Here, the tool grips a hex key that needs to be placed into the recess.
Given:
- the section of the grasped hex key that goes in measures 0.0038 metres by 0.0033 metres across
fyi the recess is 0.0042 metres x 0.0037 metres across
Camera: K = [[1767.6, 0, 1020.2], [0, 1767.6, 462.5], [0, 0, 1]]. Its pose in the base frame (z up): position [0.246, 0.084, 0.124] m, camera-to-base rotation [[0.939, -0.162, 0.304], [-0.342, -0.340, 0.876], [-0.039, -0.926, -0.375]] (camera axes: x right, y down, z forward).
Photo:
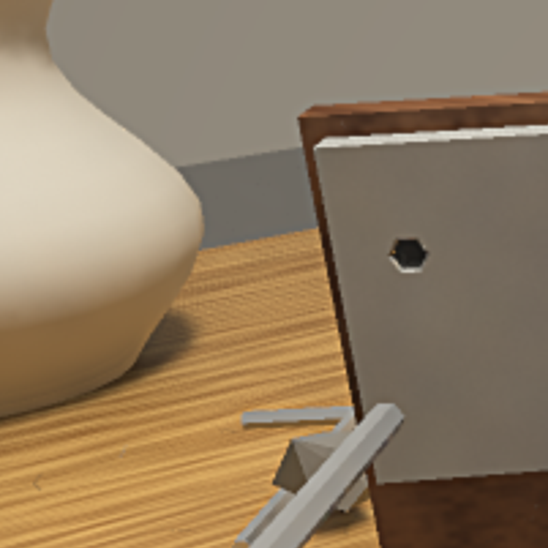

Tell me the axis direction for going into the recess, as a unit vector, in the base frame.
[0.23, 0.97, 0.00]
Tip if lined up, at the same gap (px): (360, 317)
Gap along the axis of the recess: 26.4 mm
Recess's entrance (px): (408, 255)
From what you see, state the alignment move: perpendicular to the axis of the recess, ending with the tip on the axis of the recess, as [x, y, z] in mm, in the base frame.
[-0.9, 0.2, 11.7]
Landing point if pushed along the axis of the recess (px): (432, 344)
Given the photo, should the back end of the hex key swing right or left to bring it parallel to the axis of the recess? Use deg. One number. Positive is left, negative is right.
-2
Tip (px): (388, 416)
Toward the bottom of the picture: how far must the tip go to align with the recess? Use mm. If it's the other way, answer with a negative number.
-11.7
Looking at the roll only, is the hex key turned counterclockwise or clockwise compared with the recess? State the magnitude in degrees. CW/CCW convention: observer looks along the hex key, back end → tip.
0°
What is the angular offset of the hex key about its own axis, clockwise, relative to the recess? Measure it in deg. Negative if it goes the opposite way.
0
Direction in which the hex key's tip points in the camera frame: [-0.08, -0.33, 0.94]
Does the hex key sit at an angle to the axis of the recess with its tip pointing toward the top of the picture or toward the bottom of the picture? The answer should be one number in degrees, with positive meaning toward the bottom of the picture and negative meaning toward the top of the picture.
2
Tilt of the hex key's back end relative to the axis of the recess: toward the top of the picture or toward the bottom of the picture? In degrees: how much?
Up, 2°
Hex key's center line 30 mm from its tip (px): (307, 511)
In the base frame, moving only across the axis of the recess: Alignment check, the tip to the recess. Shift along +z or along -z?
+z
